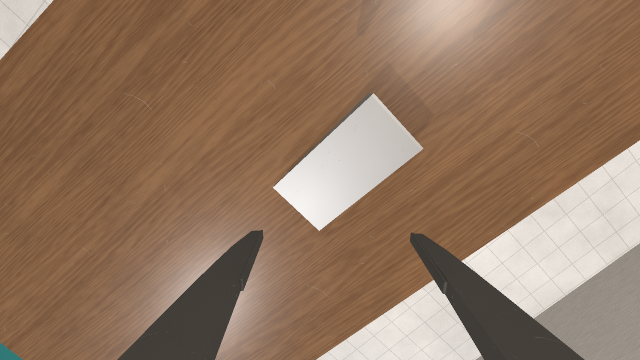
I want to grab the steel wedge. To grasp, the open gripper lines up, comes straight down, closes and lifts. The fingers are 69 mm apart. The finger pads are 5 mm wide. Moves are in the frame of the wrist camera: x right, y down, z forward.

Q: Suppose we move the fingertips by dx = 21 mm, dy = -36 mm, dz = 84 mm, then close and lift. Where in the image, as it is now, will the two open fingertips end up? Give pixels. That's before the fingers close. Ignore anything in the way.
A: (313, 165) and (406, 166)

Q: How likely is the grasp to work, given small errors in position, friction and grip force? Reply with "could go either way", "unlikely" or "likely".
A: unlikely
